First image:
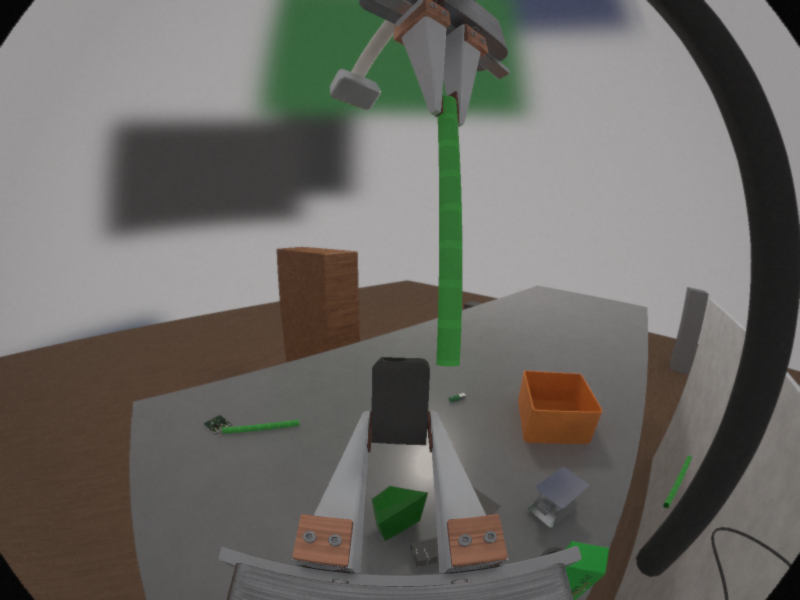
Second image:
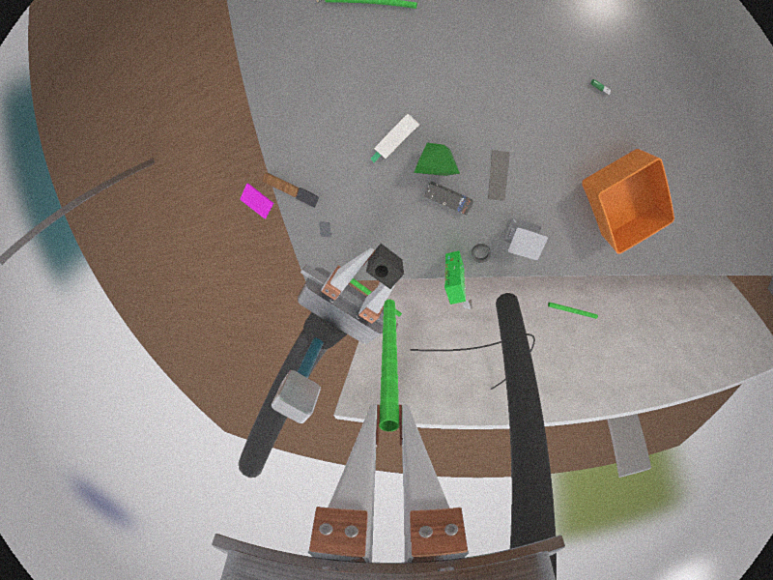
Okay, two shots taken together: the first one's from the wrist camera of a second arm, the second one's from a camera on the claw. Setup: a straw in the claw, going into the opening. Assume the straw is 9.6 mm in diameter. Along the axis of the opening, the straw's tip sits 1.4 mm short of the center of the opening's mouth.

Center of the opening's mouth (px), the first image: [394, 359]
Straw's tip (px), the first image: [448, 364]
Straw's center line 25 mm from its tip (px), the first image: [450, 302]
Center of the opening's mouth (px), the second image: [381, 271]
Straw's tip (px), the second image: [389, 304]
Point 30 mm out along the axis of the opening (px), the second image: [380, 287]
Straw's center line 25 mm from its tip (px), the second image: [389, 319]
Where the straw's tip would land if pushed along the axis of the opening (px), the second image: [389, 303]
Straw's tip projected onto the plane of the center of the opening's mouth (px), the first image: [447, 367]

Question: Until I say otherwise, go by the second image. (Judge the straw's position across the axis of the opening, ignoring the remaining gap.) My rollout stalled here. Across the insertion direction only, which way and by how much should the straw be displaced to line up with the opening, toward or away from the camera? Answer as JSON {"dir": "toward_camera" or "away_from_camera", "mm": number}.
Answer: {"dir": "toward_camera", "mm": 28}

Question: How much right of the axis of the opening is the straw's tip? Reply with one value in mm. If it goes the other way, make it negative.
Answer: 7

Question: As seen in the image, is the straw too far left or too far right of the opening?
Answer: Too far right

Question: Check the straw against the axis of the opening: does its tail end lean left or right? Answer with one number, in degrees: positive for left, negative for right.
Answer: 0

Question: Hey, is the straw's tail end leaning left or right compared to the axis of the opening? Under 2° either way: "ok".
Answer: ok

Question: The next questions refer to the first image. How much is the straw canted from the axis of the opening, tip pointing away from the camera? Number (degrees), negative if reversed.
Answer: 0
